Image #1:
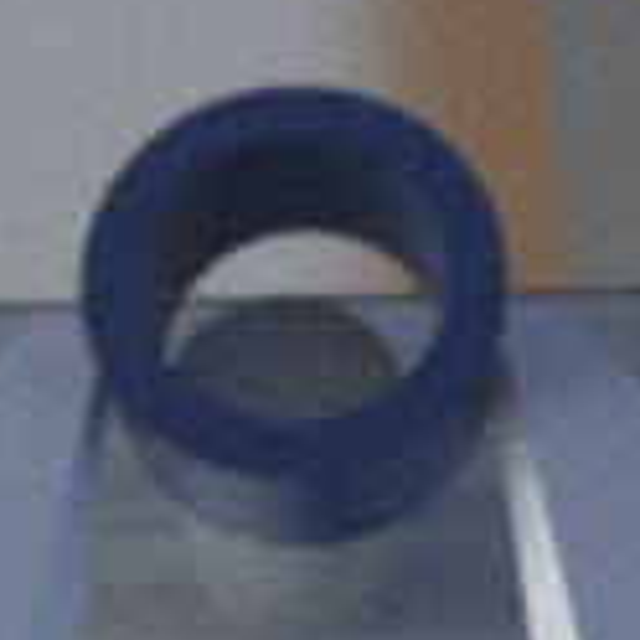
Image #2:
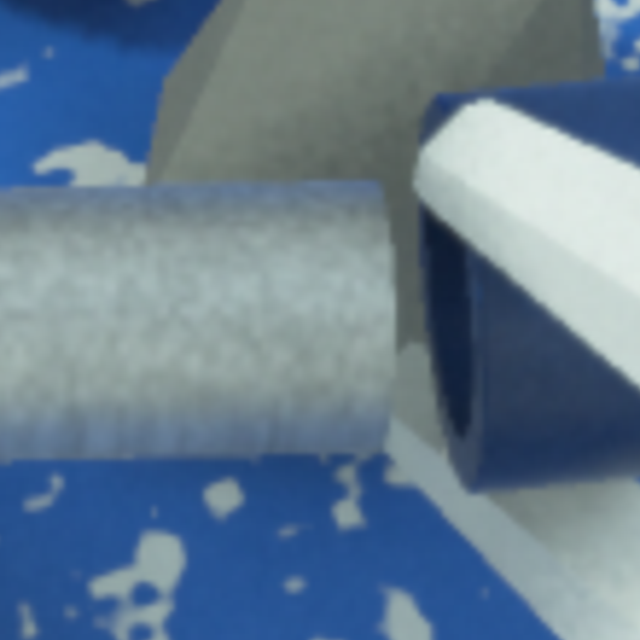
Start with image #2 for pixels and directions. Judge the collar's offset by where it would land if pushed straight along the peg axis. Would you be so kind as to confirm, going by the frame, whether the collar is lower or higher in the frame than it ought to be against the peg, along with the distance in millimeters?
Higher, 1 mm
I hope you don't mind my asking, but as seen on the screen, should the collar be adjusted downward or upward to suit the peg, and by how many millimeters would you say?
Downward, 1 mm
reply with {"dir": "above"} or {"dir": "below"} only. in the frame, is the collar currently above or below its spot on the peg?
{"dir": "above"}
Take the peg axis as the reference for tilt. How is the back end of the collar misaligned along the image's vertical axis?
Tilted up
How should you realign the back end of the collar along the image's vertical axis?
Tilt it down
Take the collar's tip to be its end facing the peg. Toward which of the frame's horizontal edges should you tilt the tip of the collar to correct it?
Toward the top edge
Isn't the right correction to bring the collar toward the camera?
Yes
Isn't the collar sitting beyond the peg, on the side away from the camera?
Yes
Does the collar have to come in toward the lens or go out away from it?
in
